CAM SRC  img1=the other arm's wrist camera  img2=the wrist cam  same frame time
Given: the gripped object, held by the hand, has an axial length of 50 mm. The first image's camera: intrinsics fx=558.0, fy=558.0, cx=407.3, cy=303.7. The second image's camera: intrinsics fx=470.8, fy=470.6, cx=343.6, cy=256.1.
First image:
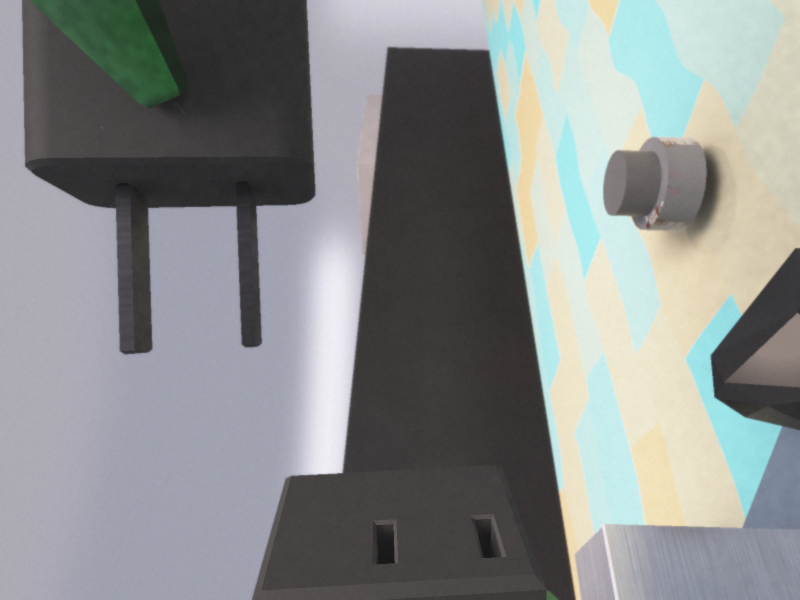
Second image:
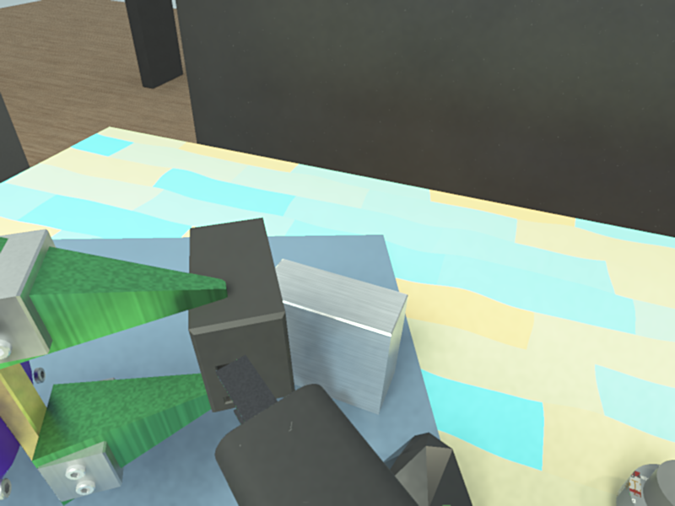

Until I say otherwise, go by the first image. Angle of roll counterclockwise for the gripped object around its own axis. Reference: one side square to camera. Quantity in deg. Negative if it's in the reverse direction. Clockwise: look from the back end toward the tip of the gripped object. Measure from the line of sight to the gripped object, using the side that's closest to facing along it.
-13
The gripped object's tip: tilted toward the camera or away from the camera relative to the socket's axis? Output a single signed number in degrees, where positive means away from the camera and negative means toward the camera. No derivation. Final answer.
-19
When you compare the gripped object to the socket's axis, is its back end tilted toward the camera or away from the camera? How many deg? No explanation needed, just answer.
Away, 19 degrees
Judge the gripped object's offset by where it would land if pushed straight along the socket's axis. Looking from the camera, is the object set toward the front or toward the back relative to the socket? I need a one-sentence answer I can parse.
It is set toward the back.
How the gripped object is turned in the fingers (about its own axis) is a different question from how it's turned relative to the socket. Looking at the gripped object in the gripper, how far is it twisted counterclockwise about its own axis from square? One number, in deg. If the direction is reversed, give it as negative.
7
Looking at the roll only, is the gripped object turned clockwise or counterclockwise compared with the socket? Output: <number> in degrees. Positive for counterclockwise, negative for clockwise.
6
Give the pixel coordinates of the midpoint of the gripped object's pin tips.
(195,350)
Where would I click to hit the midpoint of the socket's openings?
(436,537)
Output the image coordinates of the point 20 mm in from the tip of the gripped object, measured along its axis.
(189,178)
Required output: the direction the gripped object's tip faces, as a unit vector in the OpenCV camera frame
[0.05, 1.00, -0.05]
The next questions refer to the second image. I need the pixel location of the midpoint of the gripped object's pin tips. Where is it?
(239,384)
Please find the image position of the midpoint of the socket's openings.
(234,382)
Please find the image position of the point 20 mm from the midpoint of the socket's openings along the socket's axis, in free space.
(240,446)
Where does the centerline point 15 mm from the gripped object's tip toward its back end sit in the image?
(273,438)
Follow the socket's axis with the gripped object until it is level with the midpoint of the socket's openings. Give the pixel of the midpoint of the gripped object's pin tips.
(231,305)
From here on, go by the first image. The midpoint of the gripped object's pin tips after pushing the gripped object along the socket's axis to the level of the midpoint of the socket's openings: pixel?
(222,531)
